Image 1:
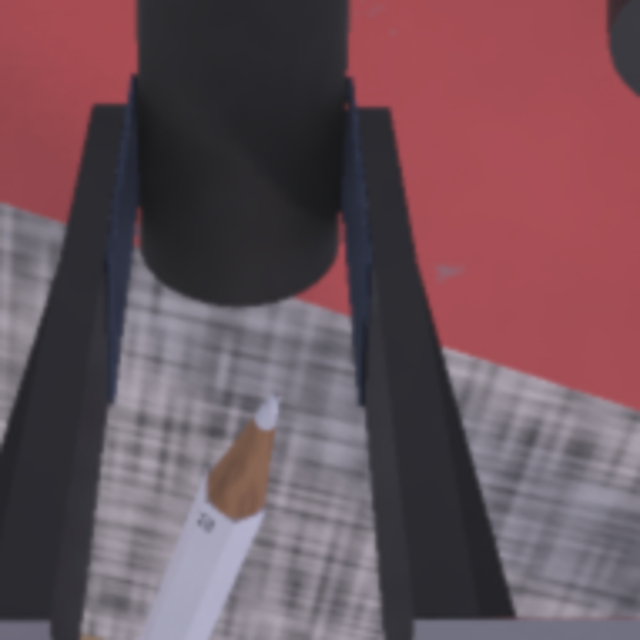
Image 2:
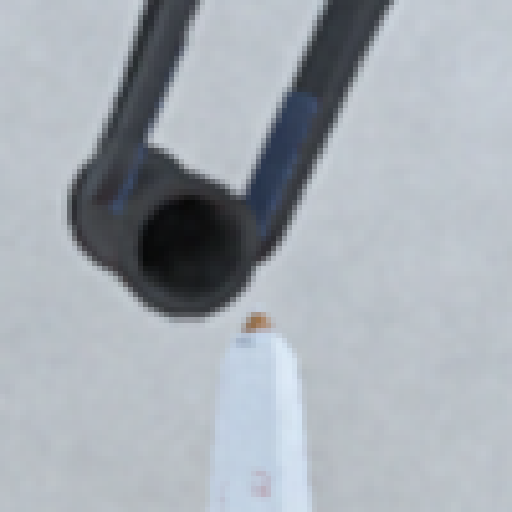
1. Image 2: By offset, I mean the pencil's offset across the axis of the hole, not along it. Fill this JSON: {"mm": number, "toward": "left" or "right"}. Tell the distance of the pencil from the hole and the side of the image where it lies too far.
{"mm": 3.3, "toward": "right"}
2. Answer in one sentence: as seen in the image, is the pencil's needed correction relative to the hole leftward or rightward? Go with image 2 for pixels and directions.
Its needed correction is leftward.
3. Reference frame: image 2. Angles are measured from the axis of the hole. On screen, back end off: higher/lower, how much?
Lower, 5.0°
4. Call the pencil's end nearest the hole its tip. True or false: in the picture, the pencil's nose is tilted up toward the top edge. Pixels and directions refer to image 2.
True
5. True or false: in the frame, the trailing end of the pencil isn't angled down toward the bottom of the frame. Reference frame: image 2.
False
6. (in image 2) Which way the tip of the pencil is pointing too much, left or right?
It points too much to the right.
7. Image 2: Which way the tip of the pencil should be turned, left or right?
It should be turned to the left.
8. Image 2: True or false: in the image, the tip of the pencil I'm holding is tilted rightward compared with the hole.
True
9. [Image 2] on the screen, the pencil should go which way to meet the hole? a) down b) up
b
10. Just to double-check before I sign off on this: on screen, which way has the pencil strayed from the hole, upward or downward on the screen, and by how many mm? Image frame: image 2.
Downward, 4.3 mm
